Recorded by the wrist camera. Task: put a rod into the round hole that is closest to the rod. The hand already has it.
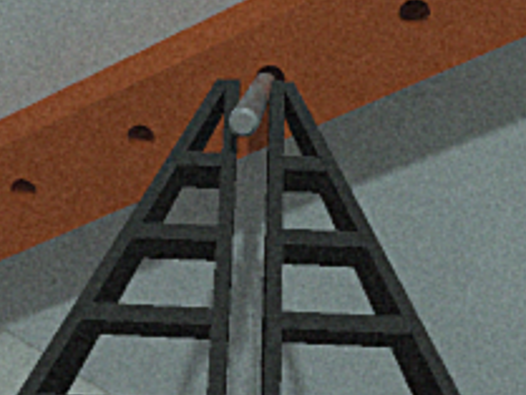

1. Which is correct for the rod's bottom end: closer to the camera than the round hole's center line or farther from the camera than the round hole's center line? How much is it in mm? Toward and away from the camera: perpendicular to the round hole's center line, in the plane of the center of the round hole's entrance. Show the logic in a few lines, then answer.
Tip at (265, 83), round hole at (270, 78)
Gap along the axis ≈ 2.0 mm
Pushed straight in, it lands at (266, 78)
Its miss has a component of 0.5 px farther from the camera
Scale that way ≈ 4.84 px/mm
Offset = 0.5 / 4.84 = 0.1 mm
Final answer: Farther, 0.1 mm
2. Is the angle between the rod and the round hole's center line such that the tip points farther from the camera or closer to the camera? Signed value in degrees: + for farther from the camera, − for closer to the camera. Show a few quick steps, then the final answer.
Tip at (265, 83)
30 mm back along its center line: (246, 116)
If it were straight, that would be at (255, 173)
The difference has a component of 50.6 px closer to the camera
At about 5.96 px/mm, that's 50.6 / 5.96 = 8.5 mm
Its back end leans asin(8.5 / 30) = 16° that way, so its tip points farther from the camera
Final answer: 16
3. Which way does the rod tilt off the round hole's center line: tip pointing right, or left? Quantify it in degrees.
Right, 4°
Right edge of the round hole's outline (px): (285, 80)
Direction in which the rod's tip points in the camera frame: [0.12, -0.11, 0.99]
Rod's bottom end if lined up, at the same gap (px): (269, 83)
